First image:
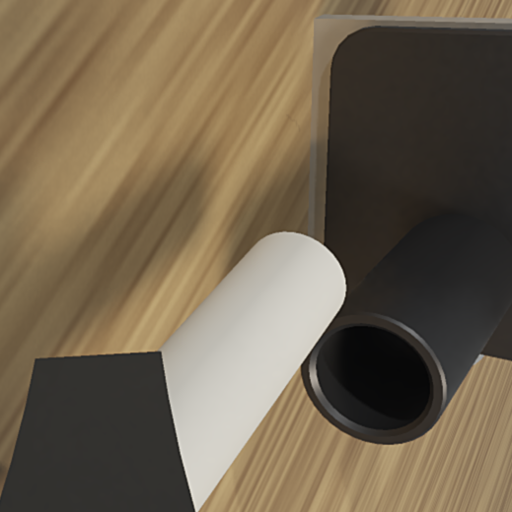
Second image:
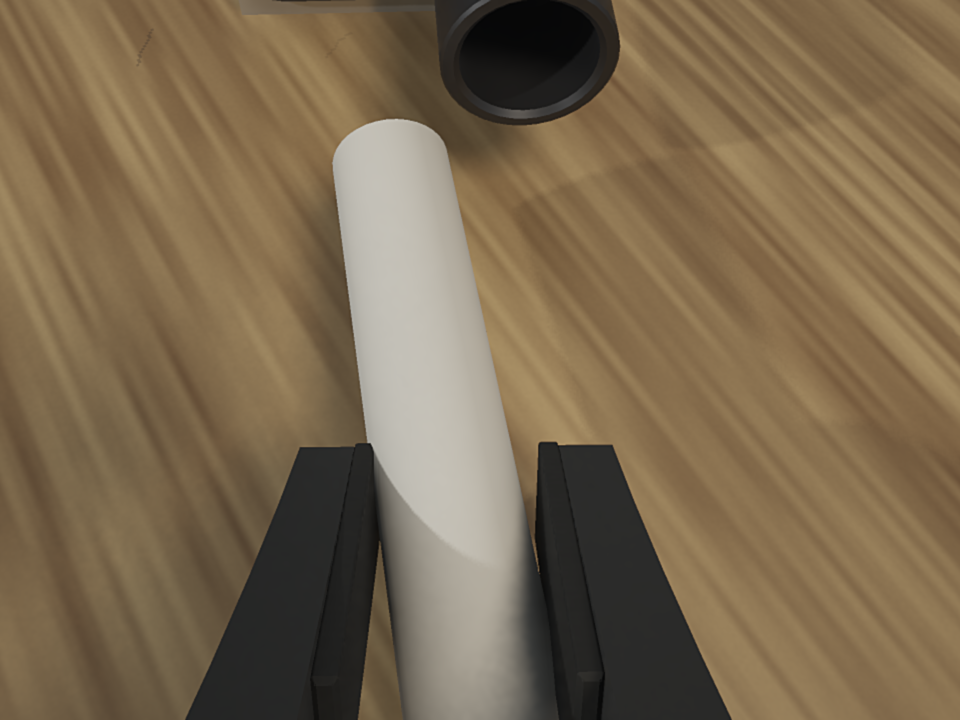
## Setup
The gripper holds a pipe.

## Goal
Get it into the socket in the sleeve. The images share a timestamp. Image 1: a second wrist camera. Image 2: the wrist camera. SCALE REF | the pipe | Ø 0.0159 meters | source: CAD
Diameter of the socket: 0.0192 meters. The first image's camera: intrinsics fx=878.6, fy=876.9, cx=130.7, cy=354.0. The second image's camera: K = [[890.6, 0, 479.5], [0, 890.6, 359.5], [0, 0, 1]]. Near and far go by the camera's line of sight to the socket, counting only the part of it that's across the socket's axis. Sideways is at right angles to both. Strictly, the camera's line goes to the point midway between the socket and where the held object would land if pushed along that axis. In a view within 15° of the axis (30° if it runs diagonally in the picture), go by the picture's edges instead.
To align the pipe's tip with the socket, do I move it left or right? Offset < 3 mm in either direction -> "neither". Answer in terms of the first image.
Right
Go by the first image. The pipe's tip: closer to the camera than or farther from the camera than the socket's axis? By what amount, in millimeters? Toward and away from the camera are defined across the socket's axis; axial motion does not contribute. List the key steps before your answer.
The first image: tip at [294, 280], socket at [369, 381]
The second image: tip at [390, 162], socket at [530, 63]
Let g be the gap along the axis, d the offset away from the first image's camera, and s the offset to the right in the first image
s ≈ -19.1 mm
In the first image it looks -5.6 mm out along the axis: 0.58 g + 0.81 d + 0.09 s = -5.6
In the second image it looks -21.1 mm across the axis (right is positive): 0.7 d + 0.72 s = -21.1
Solving: g = 8.0 mm, d = -10.5 mm
Answer: Closer, 10.5 mm
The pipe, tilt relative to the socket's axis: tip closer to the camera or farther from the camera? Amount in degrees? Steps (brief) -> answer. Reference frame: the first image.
Tip at [294, 280]
30 mm back along its center line: [204, 391]
If it were straight, that would be at [194, 370]
The difference has a component of 9.4 px farther from the camera
At about 5.8 px/mm, that's 9.4 / 5.8 = 1.6 mm
Its tail end leans asin(1.6 / 30) = 3° that way, so its tip points closer to the camera
Answer: Closer, 3°
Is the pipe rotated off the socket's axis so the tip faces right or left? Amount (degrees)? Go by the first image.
Left, 5°
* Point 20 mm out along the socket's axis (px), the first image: [319, 444]
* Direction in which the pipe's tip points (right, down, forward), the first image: [0.51, -0.53, 0.68]
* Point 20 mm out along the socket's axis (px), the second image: [547, 177]
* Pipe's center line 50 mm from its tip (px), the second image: [447, 494]
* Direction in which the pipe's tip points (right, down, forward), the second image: [-0.18, -0.84, 0.51]
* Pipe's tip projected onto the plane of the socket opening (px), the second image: [388, 119]
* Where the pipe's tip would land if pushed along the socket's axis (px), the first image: [316, 260]
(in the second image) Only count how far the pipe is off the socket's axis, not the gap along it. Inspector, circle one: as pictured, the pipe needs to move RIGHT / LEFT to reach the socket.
Right
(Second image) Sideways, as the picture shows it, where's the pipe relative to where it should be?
Too far left
